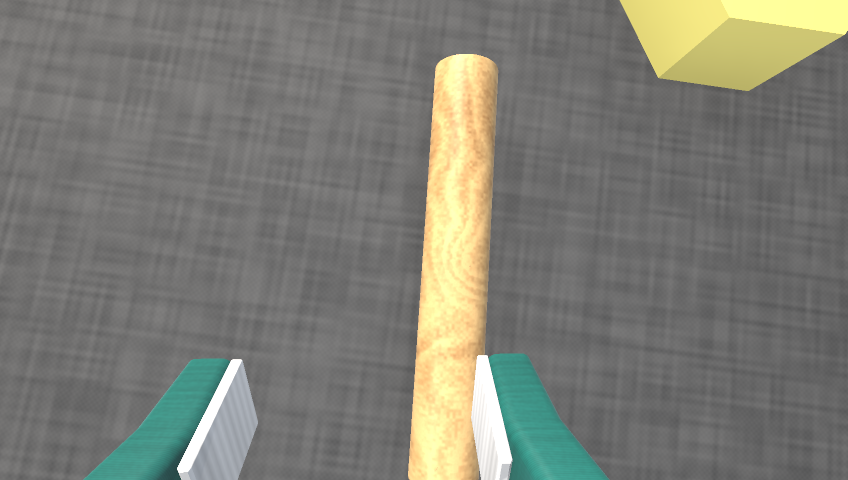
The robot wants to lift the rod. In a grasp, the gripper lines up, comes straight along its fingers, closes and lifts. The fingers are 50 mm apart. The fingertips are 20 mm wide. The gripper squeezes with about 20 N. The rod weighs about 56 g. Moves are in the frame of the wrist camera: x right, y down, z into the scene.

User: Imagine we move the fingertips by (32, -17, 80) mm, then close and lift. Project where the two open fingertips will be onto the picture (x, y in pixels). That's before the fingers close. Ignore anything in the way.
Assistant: (406, 282) and (526, 280)

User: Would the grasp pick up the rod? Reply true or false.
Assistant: true
